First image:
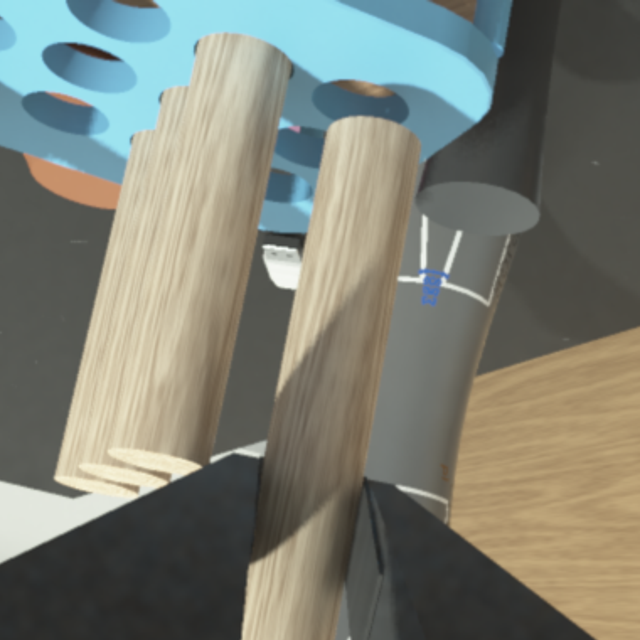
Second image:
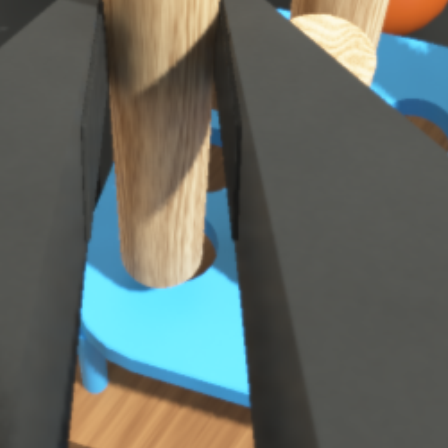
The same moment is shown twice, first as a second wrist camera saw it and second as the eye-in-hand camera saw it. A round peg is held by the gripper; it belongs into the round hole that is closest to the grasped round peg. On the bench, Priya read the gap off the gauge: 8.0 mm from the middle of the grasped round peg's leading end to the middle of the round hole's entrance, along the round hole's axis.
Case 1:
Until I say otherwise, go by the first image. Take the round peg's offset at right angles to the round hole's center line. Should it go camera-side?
No.
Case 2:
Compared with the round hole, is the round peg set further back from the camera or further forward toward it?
Further forward
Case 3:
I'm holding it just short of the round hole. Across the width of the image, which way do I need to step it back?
To the left.
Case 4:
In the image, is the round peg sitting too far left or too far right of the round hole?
Right
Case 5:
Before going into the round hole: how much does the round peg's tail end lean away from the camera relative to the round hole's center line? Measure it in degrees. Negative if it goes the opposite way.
-1
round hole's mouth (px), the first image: [360, 105]
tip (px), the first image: [374, 140]
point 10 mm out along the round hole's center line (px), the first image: [348, 165]
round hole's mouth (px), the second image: [176, 244]
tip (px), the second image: [161, 250]
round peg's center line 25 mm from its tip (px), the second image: [161, 173]
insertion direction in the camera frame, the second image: [0.00, 0.65, 0.76]
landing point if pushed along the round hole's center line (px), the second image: [161, 272]
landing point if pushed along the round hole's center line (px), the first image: [383, 91]
